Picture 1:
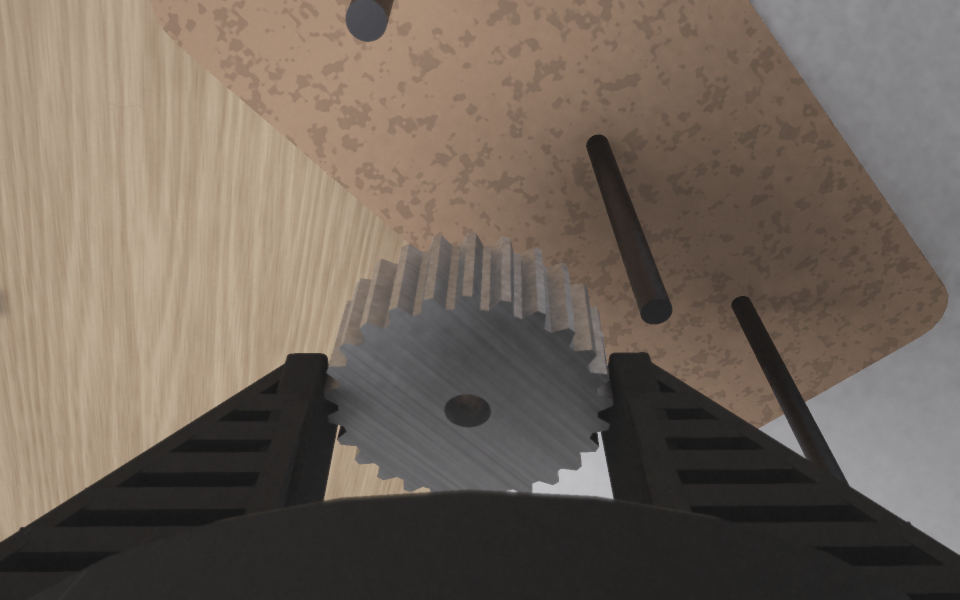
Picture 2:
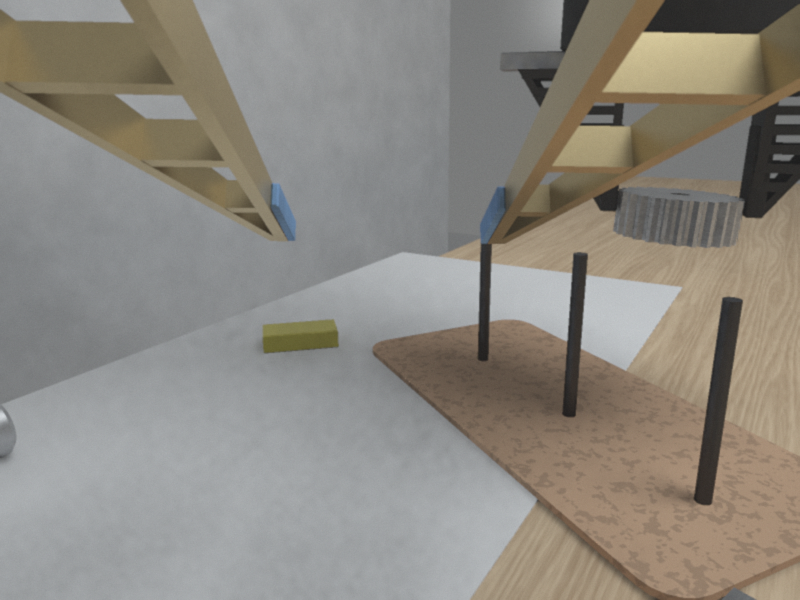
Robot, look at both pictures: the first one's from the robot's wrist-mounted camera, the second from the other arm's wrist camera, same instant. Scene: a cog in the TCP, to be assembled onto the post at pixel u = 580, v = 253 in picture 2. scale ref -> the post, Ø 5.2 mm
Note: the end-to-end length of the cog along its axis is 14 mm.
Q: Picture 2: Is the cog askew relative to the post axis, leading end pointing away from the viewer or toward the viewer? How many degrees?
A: 2° toward

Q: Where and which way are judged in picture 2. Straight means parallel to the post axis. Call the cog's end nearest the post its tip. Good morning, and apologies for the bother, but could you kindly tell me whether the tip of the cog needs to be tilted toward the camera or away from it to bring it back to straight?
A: Away

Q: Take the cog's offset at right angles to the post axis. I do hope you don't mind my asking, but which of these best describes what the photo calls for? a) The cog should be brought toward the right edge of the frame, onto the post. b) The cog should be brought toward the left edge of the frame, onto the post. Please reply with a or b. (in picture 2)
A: b

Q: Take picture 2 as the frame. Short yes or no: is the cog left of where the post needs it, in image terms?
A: No

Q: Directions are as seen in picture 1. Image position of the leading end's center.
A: (471, 343)

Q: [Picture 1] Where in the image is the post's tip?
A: (656, 311)

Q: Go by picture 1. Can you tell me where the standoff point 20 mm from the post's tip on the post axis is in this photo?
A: (686, 397)

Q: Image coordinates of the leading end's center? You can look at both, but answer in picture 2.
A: (672, 235)

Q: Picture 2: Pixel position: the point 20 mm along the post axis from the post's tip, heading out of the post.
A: (584, 198)

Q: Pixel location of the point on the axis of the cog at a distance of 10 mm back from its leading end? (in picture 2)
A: (677, 206)

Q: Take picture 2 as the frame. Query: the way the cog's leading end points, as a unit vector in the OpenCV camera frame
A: [-0.05, 0.96, 0.29]

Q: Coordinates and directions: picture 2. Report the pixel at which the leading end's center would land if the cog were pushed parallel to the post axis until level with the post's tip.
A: (670, 259)

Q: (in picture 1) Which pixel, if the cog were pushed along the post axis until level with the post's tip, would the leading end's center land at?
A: (470, 310)
